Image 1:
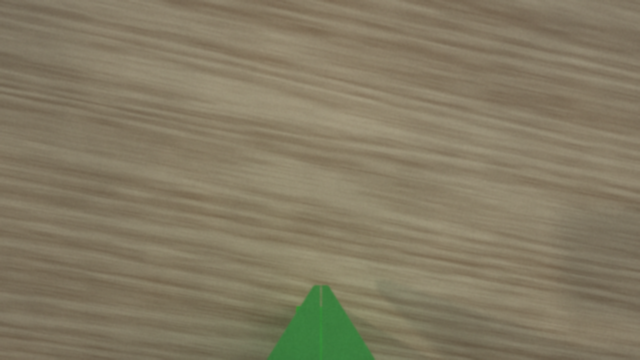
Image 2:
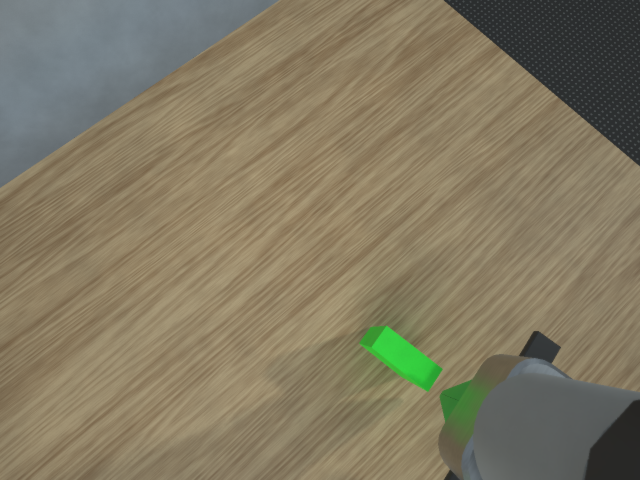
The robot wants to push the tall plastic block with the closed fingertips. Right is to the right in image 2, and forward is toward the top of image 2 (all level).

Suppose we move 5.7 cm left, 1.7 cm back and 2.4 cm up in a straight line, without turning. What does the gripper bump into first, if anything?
Nothing
